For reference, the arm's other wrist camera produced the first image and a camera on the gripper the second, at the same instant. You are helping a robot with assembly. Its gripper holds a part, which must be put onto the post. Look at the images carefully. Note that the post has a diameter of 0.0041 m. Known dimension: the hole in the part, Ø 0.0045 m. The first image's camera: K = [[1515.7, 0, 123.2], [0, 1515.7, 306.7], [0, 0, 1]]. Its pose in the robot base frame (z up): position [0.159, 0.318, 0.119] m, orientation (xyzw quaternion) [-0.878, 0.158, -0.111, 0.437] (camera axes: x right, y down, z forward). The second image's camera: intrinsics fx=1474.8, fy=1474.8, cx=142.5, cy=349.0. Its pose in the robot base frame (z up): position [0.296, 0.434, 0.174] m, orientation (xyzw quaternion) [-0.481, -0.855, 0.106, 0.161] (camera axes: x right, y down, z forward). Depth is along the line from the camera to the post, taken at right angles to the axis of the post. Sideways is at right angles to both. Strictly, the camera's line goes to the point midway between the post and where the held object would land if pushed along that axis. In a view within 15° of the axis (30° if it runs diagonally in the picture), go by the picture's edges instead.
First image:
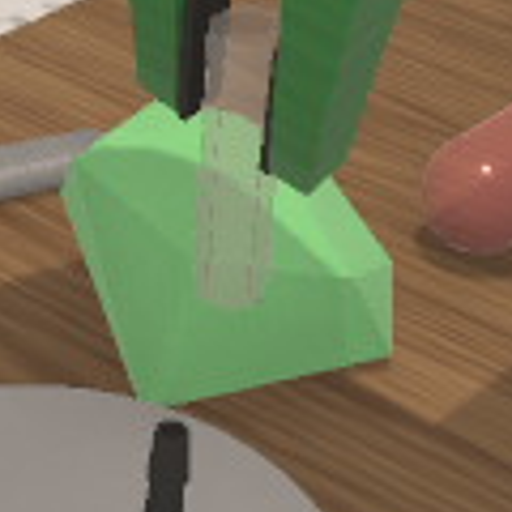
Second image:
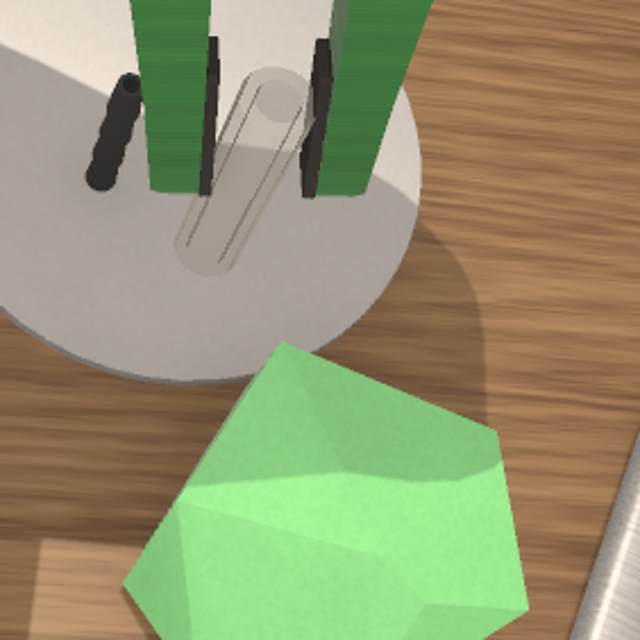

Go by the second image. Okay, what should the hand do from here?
Swing the part's top 3° towards the camera, pivoting on its leading end. Shift the part 15 mm left and 16 mm away from the camera. Then push it straight on.
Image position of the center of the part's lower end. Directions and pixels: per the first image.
(227,289)
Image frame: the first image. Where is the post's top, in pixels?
(172,431)
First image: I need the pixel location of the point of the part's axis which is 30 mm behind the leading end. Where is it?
(249,28)
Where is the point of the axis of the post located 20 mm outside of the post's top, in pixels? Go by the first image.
(190,253)
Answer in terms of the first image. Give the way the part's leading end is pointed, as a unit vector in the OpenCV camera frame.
[-0.02, 0.78, 0.62]
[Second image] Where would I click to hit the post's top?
(131,85)
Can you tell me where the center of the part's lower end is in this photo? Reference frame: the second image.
(206,247)
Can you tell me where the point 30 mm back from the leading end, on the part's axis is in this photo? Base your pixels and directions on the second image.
(277,104)
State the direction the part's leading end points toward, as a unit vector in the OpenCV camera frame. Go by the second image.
[-0.18, 0.38, 0.91]
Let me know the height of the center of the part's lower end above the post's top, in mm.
1 mm
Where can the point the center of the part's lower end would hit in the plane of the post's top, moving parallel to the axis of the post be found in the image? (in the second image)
(203,252)
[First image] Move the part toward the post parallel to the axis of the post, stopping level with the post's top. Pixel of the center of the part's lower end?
(226,299)
